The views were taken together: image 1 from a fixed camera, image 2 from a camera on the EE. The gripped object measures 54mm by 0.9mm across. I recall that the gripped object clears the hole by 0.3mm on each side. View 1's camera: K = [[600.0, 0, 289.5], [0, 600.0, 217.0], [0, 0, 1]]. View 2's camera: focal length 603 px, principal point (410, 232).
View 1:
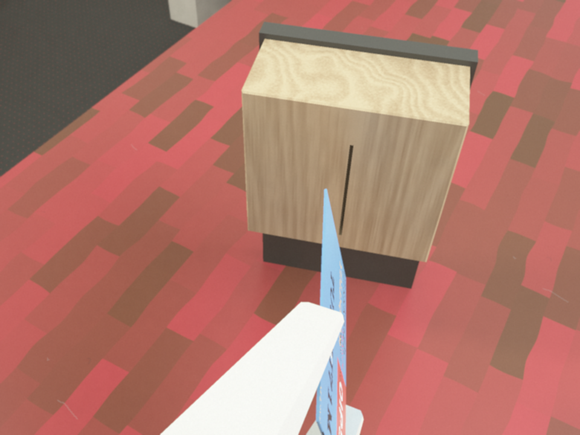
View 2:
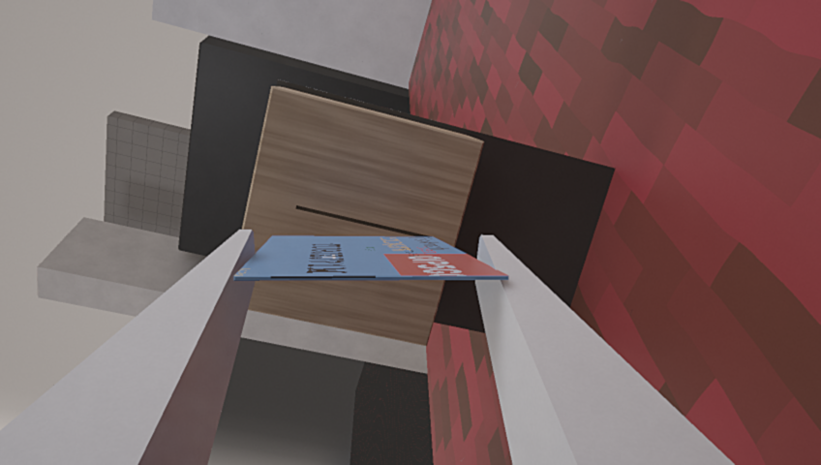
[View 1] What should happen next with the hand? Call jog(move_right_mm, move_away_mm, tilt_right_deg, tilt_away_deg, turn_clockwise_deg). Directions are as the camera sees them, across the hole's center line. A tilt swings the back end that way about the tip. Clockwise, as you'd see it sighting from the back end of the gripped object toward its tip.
jog(0.1, 5.1, -8, 0, 12)
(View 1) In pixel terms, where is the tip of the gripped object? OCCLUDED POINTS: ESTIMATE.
(336, 237)
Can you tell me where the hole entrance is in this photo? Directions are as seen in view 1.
(345, 193)
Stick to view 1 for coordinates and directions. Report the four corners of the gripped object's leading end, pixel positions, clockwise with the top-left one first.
(324, 191), (327, 191), (345, 276), (343, 276)
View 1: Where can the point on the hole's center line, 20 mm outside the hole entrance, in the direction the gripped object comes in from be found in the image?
(338, 227)
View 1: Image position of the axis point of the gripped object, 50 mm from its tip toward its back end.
(334, 351)
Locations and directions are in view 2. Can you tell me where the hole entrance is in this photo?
(366, 223)
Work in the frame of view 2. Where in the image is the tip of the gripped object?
(354, 237)
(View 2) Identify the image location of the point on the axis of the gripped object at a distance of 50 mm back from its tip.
(363, 255)
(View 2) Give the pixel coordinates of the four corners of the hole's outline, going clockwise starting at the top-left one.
(298, 205), (432, 236), (431, 240), (297, 209)
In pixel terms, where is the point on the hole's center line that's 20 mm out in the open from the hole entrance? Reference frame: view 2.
(367, 235)
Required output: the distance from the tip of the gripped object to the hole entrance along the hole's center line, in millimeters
30 mm
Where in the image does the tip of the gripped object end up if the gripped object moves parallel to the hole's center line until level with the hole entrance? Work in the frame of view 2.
(353, 219)
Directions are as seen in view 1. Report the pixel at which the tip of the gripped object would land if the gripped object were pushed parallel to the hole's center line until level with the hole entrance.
(347, 185)
